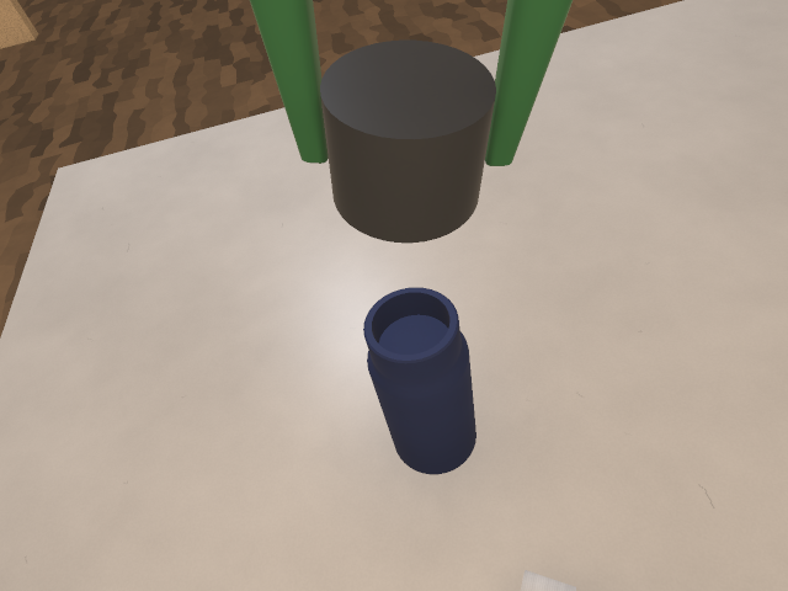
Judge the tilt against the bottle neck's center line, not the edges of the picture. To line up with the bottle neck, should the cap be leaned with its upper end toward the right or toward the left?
Its upper end should be leaned toward the left.

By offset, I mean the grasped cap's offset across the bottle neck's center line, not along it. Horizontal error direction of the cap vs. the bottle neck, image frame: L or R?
R

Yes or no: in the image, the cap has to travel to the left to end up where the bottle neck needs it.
Yes

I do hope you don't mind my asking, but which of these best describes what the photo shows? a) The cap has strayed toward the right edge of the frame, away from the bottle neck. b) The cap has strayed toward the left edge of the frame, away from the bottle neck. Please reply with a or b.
a

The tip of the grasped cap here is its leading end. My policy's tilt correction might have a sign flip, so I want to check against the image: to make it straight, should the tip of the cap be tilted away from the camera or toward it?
The tip should be tilted toward the camera.

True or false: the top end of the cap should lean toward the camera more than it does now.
False

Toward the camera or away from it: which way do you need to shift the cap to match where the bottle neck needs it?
Toward

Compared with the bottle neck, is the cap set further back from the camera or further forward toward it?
Further back

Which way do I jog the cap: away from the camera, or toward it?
toward
